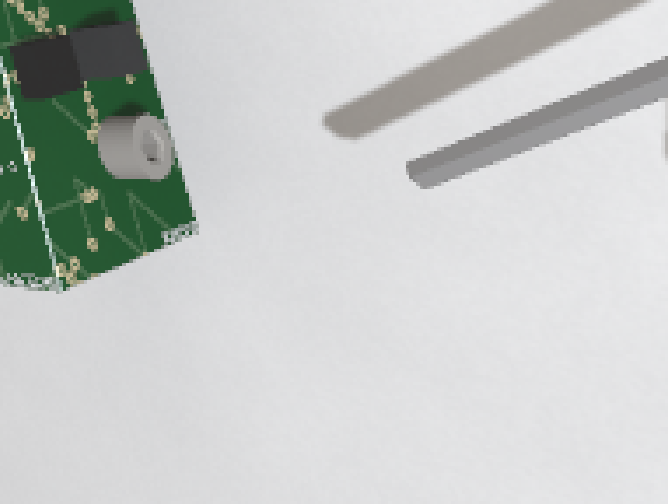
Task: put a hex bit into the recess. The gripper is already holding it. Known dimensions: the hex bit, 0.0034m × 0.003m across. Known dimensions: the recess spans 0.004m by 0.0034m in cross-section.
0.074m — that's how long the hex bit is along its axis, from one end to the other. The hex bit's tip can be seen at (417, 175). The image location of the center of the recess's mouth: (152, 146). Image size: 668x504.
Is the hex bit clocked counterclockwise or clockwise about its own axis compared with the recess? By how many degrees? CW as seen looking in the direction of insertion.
Hard to tell from this view: probably between 36 degrees clockwise and 13 degrees counterclockwise. A closer look or another angle would help.
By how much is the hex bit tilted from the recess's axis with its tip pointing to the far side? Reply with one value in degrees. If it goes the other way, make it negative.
+7
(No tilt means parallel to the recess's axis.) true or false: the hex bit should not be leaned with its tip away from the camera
true
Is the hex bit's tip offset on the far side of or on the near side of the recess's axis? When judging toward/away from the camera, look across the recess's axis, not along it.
far side
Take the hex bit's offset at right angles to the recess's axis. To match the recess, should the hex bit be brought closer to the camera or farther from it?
Closer
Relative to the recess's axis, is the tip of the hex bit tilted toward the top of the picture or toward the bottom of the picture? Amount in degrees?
21 degrees down
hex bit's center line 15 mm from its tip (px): (555, 120)
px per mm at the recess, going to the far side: 4.8
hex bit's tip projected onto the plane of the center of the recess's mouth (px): (162, 173)
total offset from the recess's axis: 3.6 mm
